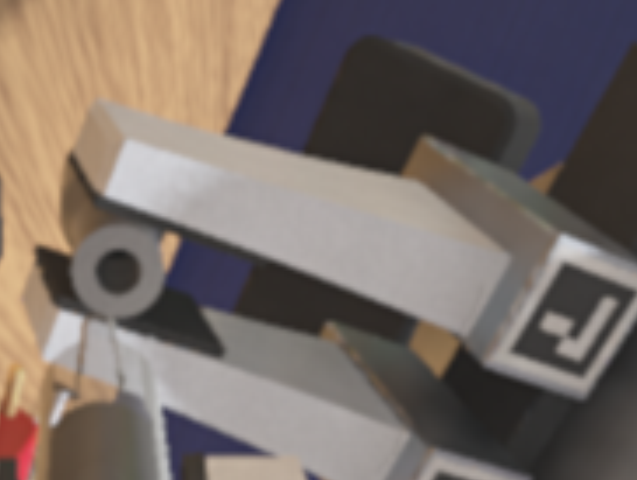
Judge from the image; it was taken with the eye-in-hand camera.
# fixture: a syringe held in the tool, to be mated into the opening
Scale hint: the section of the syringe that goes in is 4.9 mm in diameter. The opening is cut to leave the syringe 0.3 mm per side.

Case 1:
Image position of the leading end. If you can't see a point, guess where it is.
(98, 329)
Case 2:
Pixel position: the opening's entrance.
(118, 272)
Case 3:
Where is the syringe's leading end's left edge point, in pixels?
(80, 330)
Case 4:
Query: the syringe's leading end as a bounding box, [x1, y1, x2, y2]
[80, 312, 116, 346]
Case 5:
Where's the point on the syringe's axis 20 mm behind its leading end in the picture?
(99, 405)
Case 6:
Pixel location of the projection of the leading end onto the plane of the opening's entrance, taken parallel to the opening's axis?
(97, 298)
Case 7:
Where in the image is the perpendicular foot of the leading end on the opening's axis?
(120, 301)
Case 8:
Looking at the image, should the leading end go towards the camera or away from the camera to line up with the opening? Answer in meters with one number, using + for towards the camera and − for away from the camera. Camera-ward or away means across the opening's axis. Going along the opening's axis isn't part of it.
+0.0030
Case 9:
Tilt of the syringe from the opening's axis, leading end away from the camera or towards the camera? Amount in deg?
1° towards
